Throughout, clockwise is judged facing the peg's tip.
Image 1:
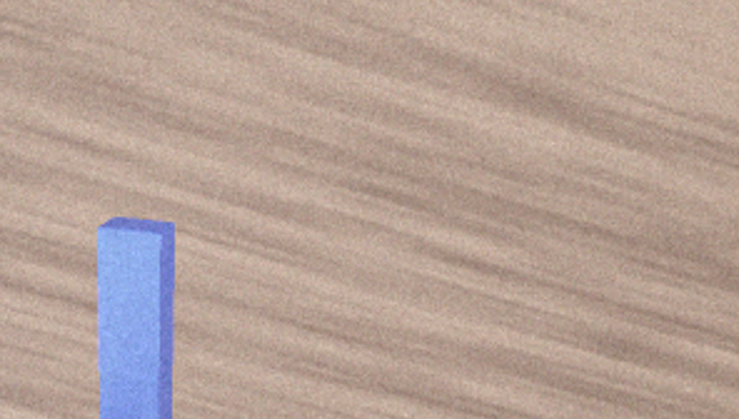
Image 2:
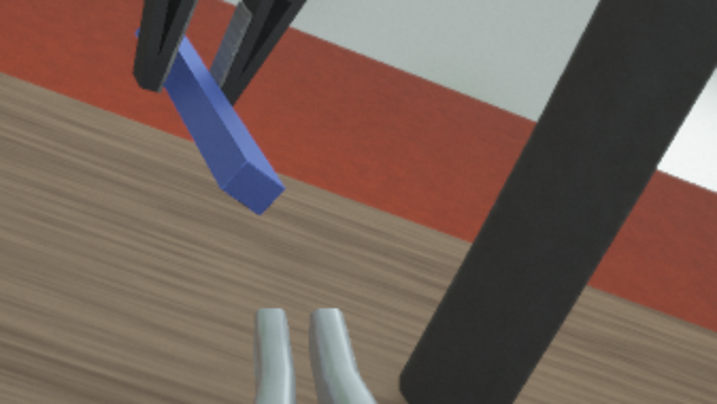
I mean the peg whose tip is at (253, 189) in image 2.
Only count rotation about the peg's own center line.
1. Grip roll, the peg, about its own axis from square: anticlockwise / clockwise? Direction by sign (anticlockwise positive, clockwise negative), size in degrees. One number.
-21
